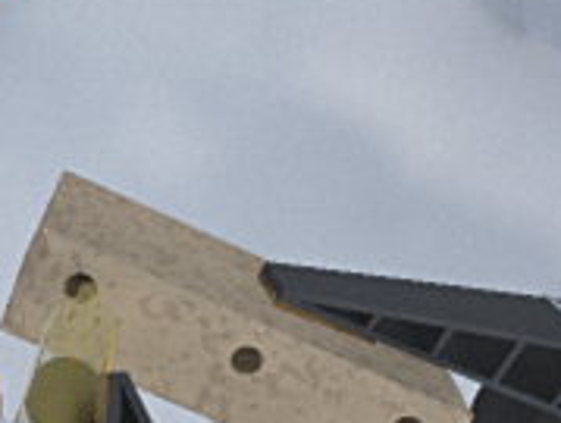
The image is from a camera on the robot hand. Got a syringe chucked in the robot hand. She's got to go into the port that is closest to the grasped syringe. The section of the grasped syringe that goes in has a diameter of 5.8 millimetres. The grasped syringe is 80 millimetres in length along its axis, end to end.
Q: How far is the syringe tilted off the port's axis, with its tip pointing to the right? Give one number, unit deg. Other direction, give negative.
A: 2

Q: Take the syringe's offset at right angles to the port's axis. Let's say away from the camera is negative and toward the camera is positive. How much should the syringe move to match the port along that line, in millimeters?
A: -2 mm

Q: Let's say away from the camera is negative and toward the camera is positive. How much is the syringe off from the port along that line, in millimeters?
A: +2 mm

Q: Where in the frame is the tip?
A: [90, 293]

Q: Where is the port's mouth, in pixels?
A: [80, 288]

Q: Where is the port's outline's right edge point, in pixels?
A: [96, 291]

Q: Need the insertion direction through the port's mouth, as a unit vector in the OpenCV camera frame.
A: [0.04, -0.34, 0.94]

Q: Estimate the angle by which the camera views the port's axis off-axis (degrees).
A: 24°

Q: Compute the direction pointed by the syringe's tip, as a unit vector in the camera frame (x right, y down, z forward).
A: [0.08, -0.35, 0.93]

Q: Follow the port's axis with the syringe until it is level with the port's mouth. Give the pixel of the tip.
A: [92, 283]

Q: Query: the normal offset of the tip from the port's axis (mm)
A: 3 mm
